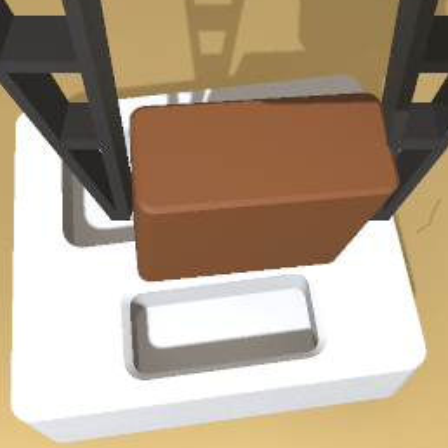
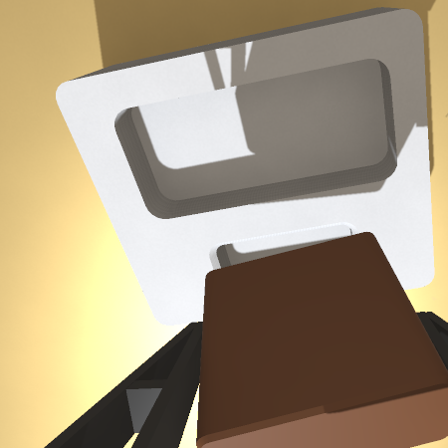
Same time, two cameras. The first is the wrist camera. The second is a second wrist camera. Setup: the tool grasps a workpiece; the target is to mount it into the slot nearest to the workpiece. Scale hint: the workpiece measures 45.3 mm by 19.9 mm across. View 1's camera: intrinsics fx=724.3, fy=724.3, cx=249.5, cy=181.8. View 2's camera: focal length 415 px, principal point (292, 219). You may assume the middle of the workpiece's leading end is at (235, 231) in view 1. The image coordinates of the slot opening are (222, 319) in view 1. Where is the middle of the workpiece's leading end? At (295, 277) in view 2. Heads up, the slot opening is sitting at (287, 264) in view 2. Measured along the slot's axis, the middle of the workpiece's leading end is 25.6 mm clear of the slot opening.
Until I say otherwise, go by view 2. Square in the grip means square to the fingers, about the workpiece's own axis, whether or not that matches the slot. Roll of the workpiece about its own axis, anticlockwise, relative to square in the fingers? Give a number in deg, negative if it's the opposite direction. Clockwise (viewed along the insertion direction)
8
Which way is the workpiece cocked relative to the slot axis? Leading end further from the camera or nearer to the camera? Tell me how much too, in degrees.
5° nearer
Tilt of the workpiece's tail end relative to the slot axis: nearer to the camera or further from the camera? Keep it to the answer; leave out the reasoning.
Further
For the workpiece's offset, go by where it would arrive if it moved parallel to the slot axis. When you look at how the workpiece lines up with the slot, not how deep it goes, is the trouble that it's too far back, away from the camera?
No
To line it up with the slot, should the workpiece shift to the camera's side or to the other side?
the other side
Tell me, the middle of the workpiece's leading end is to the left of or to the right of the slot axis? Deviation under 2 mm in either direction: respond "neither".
Right
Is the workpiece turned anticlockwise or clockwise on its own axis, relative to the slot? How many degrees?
1° anticlockwise
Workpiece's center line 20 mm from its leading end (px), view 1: (246, 200)
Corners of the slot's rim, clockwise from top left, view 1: (127, 291), (306, 268), (321, 348), (132, 373)
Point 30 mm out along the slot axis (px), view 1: (218, 277)
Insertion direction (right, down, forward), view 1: [0.00, 0.47, 0.89]
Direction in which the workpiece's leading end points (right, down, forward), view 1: [-0.14, 0.38, 0.92]
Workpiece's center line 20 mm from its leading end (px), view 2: (308, 333)
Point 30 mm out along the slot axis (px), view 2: (285, 325)
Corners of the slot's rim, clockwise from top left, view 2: (212, 249), (351, 226), (359, 278), (229, 298)
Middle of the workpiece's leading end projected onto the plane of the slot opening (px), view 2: (295, 230)
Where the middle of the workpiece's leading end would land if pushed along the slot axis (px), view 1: (236, 271)
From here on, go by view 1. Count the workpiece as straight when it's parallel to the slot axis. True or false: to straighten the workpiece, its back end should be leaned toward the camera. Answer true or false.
false
